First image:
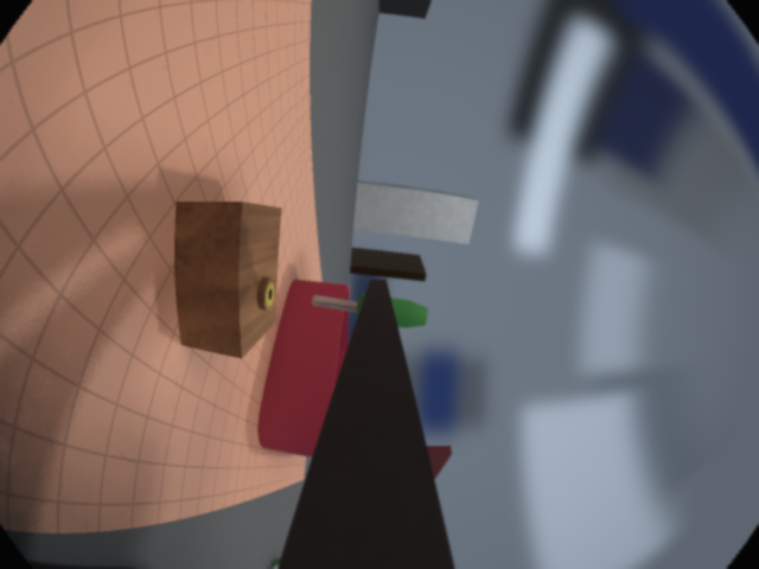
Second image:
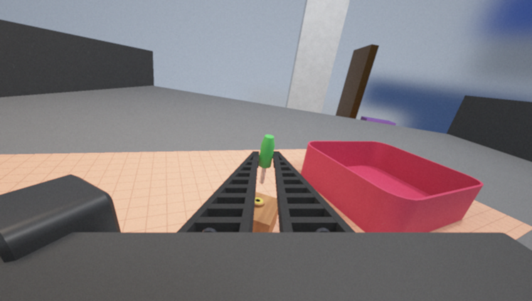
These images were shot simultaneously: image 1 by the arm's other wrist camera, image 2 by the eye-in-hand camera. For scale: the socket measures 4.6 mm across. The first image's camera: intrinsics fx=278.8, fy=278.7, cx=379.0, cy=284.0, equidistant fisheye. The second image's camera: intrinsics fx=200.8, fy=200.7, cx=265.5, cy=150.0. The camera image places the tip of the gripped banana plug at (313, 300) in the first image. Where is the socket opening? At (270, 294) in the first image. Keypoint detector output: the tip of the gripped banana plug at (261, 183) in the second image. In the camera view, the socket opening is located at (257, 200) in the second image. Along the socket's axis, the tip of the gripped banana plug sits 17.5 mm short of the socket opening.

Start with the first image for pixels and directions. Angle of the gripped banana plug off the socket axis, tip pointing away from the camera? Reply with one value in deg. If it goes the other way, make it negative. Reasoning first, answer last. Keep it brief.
If it were straight, the gripped banana plug would be seen about 79° from end-on
It's seen about 75° from end-on
Its back end leans 79 - 75 = 4° closer to the camera, so its tip points farther from the camera
=> 4

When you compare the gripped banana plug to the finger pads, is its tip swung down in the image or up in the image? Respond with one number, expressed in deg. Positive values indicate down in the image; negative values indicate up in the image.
-8
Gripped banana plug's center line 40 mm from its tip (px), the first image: (416, 315)
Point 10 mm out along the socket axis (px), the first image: (294, 297)
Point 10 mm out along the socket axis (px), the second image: (259, 190)
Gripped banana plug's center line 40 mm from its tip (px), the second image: (268, 140)
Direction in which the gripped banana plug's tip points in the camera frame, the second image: [-0.15, 0.89, 0.43]
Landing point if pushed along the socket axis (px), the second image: (258, 200)
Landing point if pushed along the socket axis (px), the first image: (270, 295)

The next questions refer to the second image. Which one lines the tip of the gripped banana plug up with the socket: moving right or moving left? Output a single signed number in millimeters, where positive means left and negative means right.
0.7
